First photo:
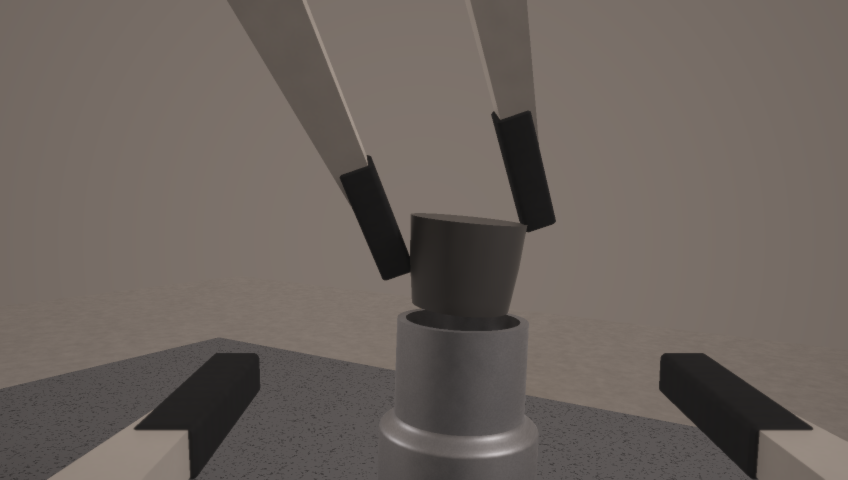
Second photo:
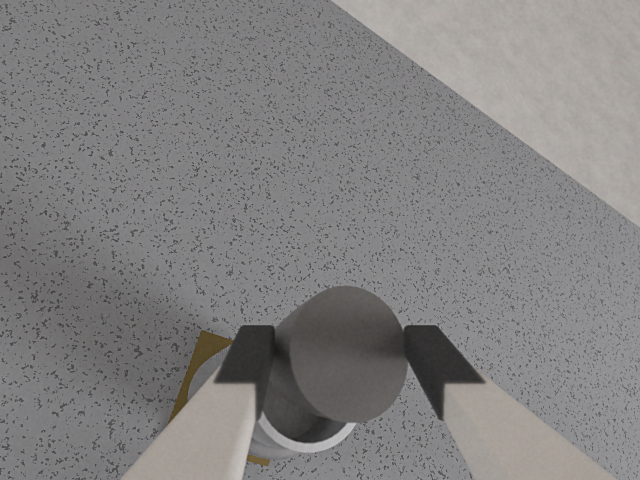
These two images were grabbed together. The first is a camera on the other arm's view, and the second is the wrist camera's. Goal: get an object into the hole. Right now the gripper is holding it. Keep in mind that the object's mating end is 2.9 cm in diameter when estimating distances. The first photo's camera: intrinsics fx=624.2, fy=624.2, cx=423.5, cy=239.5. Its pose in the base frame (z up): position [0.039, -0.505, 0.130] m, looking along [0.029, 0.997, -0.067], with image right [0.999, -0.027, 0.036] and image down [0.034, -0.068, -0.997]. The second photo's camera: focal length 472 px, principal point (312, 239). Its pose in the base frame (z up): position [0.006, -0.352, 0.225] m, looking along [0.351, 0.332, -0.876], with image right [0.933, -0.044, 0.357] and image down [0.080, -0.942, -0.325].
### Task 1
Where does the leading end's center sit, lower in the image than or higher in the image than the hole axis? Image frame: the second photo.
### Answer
Higher
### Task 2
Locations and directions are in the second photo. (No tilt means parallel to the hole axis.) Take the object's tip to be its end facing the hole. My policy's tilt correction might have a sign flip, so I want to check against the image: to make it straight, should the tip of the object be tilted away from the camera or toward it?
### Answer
The tip should be tilted away from the camera.
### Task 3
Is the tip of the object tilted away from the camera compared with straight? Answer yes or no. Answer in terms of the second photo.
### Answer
no
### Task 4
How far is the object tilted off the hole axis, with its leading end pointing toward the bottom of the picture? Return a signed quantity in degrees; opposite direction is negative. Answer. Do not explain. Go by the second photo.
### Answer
-2
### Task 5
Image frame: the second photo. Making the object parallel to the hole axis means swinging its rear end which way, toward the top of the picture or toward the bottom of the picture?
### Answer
Up
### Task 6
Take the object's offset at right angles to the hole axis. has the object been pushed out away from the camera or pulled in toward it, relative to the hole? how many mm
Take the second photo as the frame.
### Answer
pushed out away from the camera, 1 mm
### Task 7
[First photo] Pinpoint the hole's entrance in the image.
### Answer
(462, 318)
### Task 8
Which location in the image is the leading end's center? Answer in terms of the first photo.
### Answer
(459, 306)
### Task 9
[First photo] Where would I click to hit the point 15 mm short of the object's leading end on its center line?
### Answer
(465, 250)
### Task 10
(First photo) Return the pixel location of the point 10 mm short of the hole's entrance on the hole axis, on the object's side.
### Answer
(464, 280)
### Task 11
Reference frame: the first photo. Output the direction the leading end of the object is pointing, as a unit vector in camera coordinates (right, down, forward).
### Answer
[-0.09, 0.99, 0.10]
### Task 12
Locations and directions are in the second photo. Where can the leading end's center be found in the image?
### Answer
(310, 358)
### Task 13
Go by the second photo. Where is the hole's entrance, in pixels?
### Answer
(309, 384)
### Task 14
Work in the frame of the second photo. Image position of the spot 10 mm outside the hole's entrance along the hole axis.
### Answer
(323, 382)
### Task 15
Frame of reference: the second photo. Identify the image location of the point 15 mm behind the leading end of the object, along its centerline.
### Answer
(335, 354)
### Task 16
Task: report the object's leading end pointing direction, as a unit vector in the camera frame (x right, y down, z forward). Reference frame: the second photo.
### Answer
[-0.41, 0.29, 0.86]
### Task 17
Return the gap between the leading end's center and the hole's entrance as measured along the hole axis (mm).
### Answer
2
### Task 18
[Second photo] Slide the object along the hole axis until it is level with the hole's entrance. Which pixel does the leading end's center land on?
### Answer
(308, 359)
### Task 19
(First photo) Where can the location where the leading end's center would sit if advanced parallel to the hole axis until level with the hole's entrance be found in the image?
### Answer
(459, 313)
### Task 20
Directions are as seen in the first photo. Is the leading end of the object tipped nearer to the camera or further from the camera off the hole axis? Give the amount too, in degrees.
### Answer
2 degrees further
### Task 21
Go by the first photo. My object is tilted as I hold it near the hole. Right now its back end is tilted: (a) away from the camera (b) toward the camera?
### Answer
b
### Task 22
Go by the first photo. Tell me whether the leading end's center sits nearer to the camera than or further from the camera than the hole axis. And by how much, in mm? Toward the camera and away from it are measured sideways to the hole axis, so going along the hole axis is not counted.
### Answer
7 mm further
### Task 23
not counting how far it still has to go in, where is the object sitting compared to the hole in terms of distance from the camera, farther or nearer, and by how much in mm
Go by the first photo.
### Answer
farther, 7 mm
